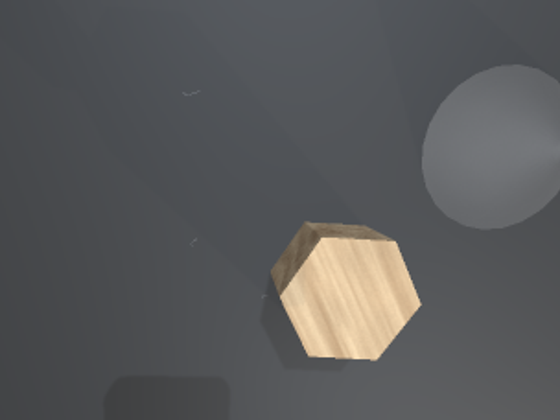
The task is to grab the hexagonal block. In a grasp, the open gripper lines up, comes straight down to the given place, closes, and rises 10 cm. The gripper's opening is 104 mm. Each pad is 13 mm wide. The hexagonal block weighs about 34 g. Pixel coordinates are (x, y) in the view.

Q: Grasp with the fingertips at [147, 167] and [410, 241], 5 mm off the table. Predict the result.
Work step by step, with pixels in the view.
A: Way in: clear.
The fingers overlap it by 35 mm from their tips.
They only catch its edge, so the first finger pushes it aside.
Answer: A finger catches its edge, and pushes it aside.
